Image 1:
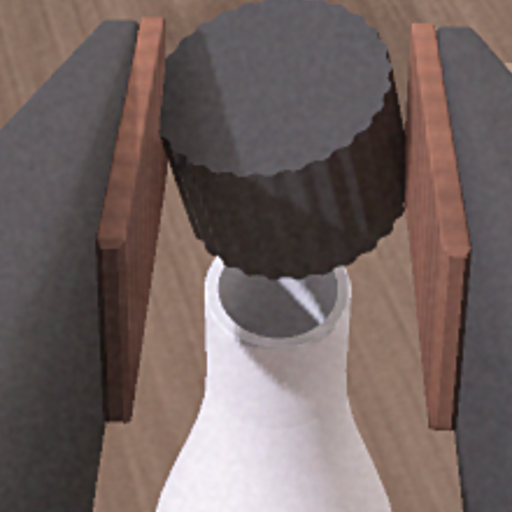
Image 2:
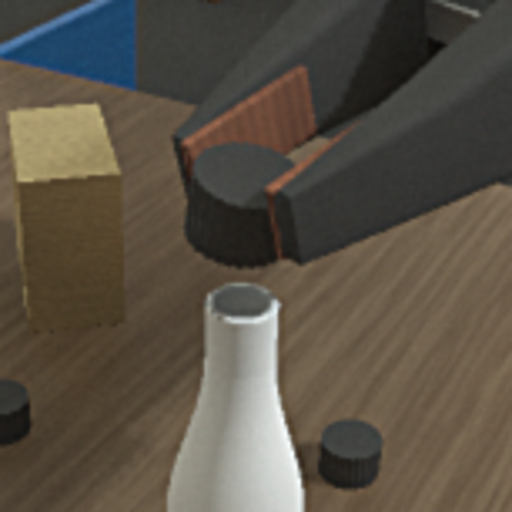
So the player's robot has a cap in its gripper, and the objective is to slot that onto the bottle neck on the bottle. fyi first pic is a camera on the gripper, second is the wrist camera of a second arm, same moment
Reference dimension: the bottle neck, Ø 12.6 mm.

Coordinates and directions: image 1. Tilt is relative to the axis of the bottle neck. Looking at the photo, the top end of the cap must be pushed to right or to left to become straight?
right
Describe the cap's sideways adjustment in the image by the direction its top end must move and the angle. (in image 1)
Right, 11°
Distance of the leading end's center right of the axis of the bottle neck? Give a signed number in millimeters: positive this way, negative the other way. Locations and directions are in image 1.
1.5
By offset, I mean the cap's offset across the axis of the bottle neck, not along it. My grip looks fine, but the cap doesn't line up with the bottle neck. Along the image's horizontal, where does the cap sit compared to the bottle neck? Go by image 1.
To the right of it.
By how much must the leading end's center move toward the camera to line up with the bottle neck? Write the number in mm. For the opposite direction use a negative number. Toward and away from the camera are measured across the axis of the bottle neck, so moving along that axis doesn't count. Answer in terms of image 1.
0.3
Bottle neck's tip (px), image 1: (277, 287)
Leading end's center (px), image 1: (298, 185)
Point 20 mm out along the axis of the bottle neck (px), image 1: (280, 127)
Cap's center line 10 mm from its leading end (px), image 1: (275, 100)
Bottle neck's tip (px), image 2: (242, 302)
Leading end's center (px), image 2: (237, 233)
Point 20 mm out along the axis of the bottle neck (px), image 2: (245, 199)
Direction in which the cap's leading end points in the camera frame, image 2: [-0.15, 0.78, 0.61]
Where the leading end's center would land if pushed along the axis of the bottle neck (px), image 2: (235, 298)
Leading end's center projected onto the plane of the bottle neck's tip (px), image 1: (295, 284)
